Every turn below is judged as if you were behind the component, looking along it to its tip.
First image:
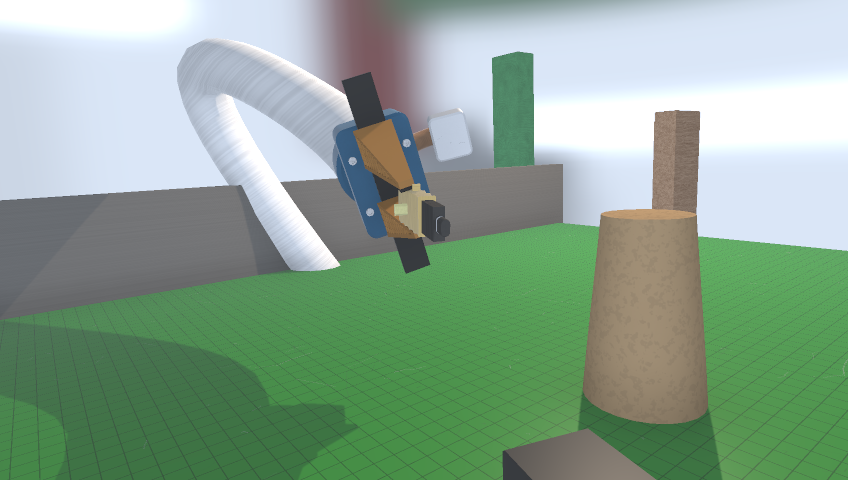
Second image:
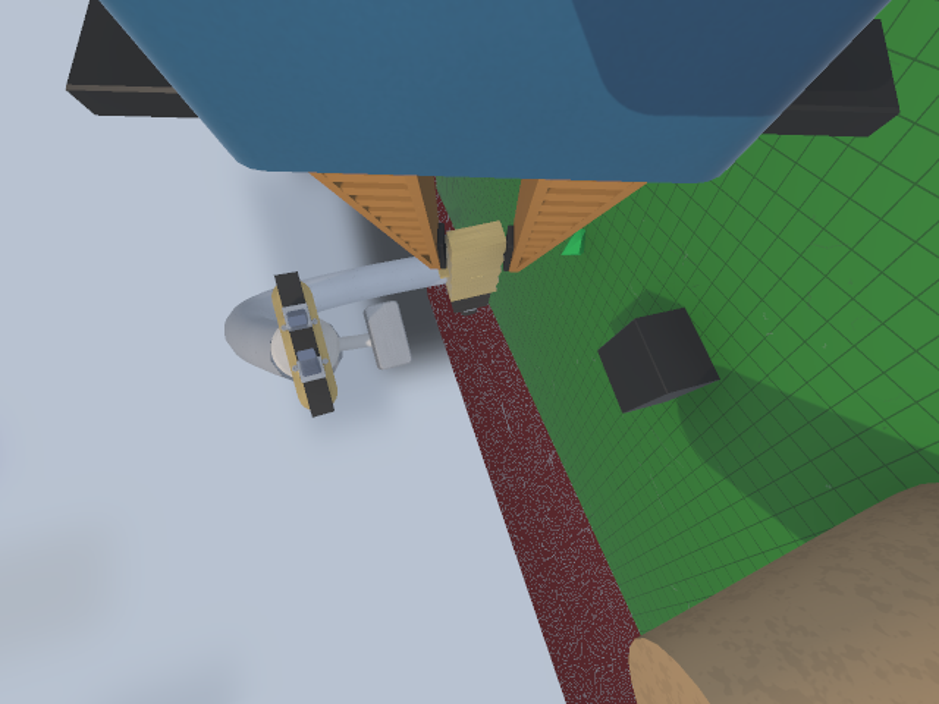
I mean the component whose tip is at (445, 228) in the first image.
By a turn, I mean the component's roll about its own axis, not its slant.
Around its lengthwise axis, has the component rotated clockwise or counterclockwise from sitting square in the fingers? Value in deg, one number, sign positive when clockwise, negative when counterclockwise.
-17

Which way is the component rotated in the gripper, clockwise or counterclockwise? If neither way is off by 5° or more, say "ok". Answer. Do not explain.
Counterclockwise
